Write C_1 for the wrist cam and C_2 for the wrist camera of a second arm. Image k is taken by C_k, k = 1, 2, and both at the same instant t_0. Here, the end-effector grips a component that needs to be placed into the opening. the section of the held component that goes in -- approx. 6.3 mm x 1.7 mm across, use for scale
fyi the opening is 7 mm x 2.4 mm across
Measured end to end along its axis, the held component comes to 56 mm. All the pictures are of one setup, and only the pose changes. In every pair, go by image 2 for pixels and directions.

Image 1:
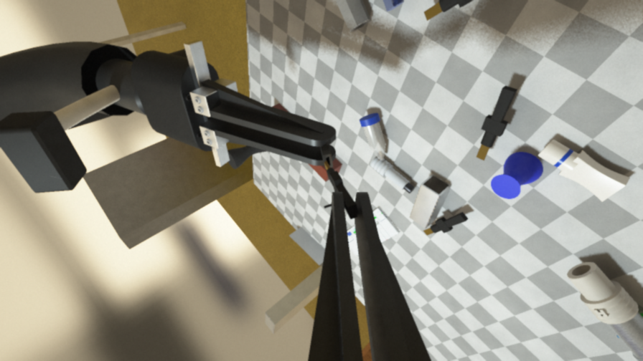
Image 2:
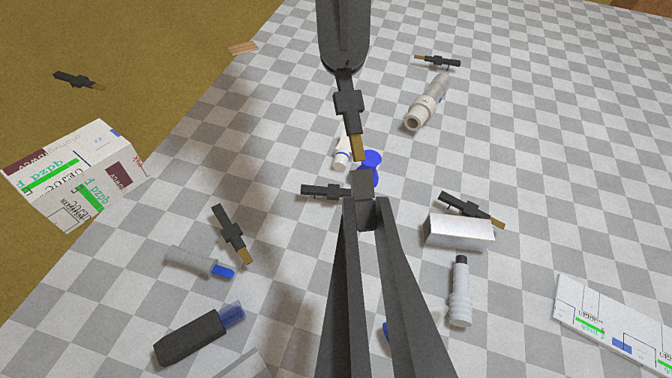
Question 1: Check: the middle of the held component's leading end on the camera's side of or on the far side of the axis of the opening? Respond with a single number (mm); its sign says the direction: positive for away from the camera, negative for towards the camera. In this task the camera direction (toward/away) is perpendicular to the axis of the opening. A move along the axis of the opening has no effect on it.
-1.9
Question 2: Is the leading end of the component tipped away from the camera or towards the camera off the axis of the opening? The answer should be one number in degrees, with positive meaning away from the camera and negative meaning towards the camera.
-6
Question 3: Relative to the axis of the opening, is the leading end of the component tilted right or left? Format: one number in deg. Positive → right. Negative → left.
6

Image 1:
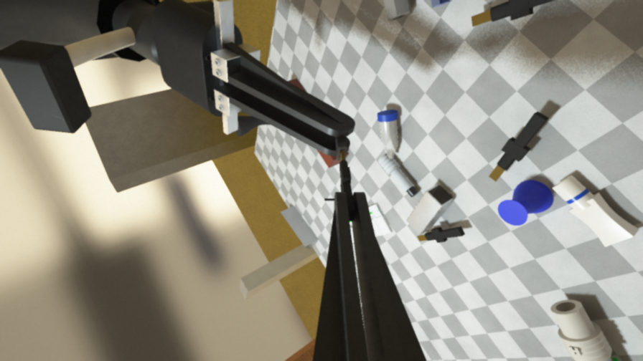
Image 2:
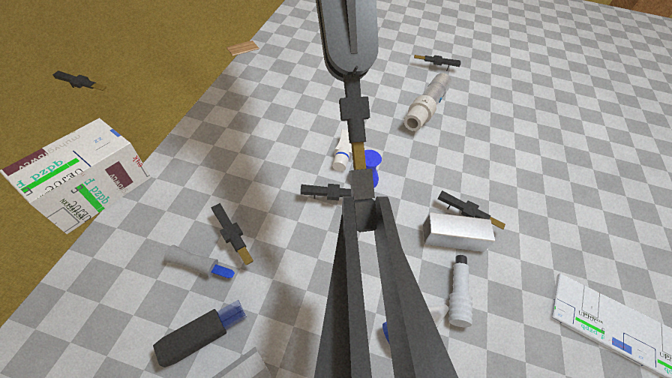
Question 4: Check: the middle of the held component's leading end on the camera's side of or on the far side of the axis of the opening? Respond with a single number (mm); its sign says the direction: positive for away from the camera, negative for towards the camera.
0.0
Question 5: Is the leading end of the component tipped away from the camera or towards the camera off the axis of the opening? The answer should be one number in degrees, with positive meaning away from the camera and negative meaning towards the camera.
0
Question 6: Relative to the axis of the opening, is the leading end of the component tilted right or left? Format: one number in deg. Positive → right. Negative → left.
0

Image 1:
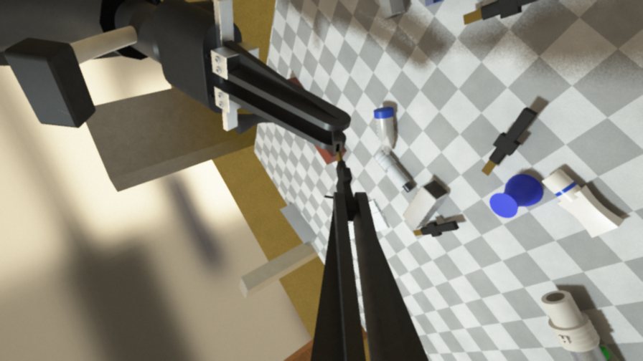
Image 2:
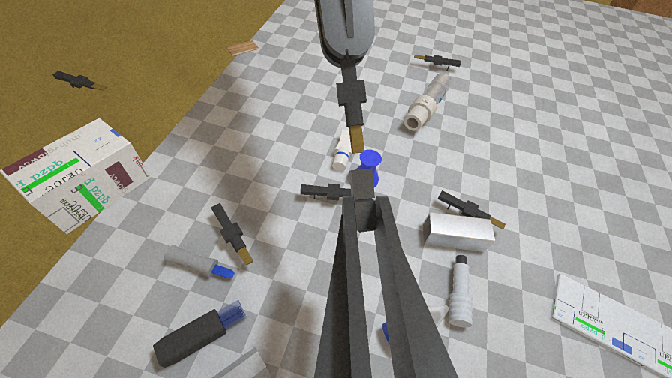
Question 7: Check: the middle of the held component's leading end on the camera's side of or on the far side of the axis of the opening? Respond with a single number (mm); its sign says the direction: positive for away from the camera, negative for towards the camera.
-0.2
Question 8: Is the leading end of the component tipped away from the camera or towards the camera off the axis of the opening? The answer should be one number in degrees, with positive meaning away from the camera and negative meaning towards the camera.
-2
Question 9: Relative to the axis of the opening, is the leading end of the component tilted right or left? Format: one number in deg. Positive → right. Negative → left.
1

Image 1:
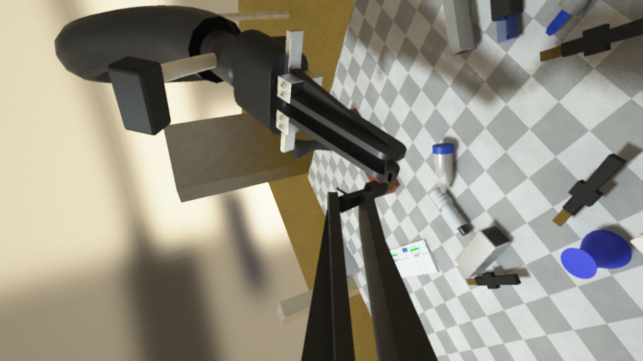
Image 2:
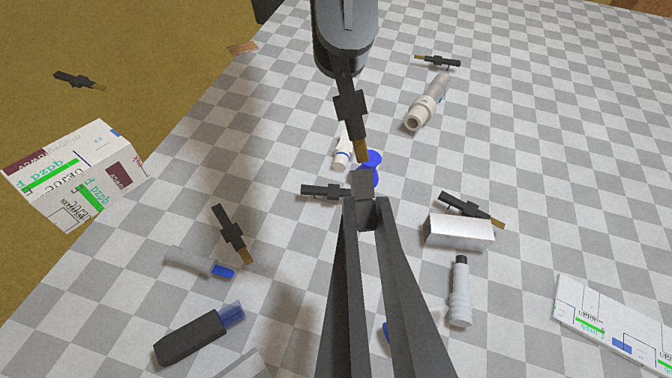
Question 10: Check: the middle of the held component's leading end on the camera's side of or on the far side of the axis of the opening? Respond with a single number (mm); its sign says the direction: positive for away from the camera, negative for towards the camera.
3.2
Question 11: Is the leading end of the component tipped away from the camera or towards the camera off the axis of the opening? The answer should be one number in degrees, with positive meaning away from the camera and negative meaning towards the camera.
33
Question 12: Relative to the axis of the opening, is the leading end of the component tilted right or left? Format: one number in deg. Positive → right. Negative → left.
7

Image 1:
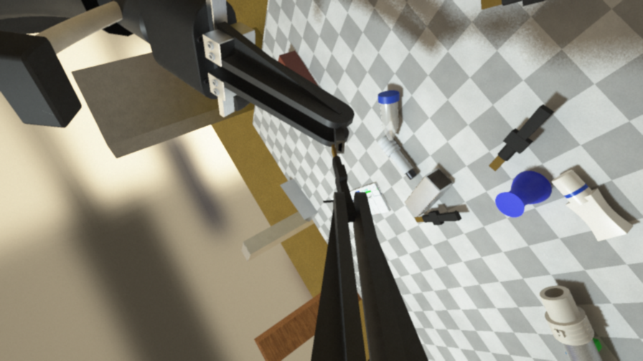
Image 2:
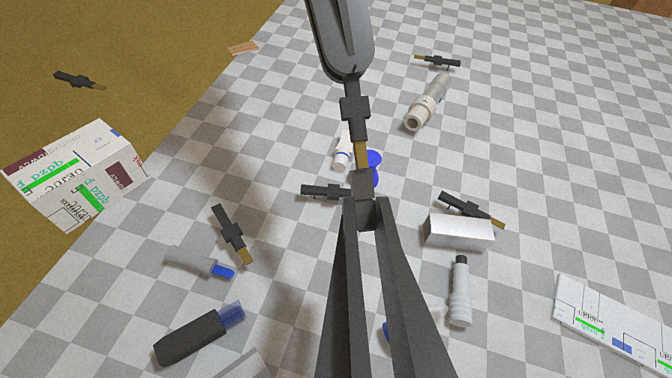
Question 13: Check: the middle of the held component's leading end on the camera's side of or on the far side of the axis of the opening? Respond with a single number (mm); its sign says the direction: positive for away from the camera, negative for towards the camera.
-4.4
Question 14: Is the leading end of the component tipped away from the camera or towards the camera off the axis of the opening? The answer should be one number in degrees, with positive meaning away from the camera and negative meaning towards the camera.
-7
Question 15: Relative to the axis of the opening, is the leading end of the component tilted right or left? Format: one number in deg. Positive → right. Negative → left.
2

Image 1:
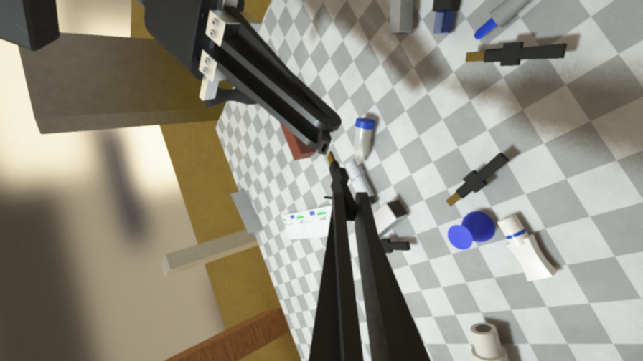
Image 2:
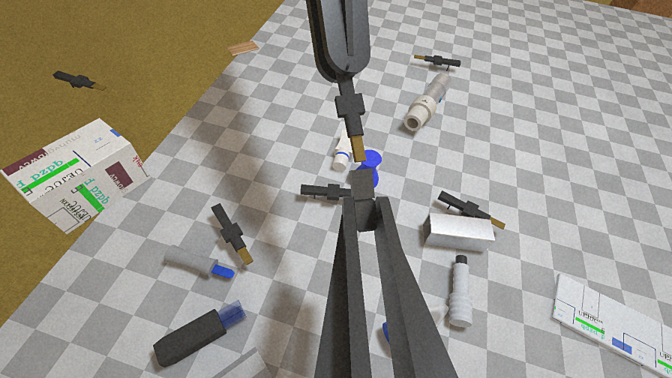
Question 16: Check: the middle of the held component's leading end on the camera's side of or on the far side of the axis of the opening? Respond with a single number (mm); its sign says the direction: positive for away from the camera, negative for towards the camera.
4.1
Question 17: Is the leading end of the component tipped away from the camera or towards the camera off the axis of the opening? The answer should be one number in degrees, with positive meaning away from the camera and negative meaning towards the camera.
-8
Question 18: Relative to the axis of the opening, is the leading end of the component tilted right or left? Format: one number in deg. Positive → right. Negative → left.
5
